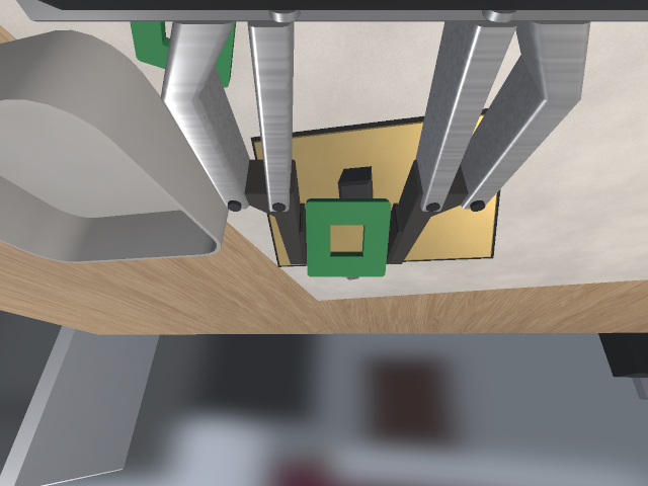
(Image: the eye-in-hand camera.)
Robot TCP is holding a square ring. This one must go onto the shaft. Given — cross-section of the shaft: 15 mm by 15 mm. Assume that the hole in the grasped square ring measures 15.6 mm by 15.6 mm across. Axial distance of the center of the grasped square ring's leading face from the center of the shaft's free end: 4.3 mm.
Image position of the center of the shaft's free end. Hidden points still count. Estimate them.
x=355, y=198
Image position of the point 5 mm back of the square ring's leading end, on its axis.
x=347, y=240
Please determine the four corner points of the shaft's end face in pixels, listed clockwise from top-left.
x=341, y=186, x=367, y=184, x=368, y=209, x=343, y=211
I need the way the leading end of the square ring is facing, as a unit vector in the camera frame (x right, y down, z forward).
[0.00, -0.40, 0.92]
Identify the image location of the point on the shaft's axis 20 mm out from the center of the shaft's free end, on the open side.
x=352, y=212
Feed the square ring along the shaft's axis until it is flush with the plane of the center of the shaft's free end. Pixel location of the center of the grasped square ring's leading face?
x=347, y=233
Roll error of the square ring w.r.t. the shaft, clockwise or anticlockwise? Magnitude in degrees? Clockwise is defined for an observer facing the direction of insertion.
clockwise, 7°
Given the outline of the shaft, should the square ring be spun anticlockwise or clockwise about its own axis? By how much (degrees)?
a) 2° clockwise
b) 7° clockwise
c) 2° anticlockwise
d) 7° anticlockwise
d
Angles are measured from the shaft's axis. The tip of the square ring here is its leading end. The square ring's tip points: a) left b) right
a
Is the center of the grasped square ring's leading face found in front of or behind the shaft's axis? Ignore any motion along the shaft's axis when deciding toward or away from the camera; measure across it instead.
behind
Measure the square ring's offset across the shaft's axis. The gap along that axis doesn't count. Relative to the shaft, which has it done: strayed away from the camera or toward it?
away
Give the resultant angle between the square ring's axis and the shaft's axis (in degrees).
9°
